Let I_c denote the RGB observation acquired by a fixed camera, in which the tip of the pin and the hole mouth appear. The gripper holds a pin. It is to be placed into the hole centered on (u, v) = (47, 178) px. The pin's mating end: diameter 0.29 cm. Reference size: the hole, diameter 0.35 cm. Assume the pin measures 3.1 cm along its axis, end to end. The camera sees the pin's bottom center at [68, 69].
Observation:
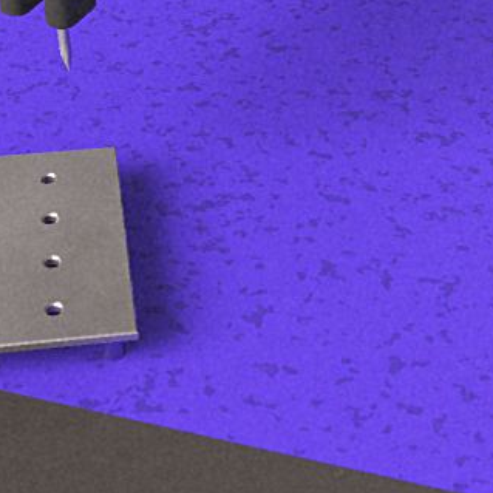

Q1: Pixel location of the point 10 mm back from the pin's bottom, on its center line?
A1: [63, 32]
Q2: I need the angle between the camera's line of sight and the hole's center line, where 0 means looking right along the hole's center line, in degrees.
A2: 56°
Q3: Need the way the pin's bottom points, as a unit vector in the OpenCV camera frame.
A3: [0.03, 0.74, 0.67]
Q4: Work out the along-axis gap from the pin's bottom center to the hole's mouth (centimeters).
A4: 2.27 cm
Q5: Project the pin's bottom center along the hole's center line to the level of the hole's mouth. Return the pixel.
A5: [77, 147]
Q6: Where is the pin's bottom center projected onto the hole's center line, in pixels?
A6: [37, 99]
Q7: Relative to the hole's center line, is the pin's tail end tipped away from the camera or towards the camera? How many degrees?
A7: Away, 1°
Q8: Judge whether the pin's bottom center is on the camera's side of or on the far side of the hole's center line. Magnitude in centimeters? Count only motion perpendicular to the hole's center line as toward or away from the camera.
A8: Far side, 1.25 cm
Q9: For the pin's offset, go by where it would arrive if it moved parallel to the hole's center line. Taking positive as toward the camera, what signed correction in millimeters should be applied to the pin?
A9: +12.5 mm
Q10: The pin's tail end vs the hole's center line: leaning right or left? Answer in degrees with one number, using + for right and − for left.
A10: -2
